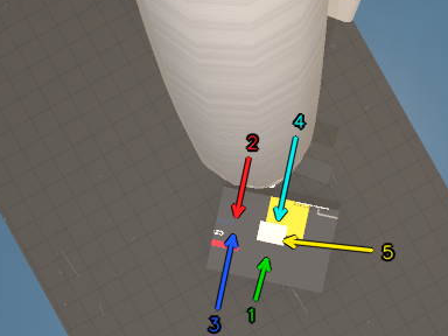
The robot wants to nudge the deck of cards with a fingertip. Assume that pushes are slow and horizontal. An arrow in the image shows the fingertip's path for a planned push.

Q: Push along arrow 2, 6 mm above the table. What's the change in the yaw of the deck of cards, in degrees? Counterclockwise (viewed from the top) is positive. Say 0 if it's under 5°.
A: 22
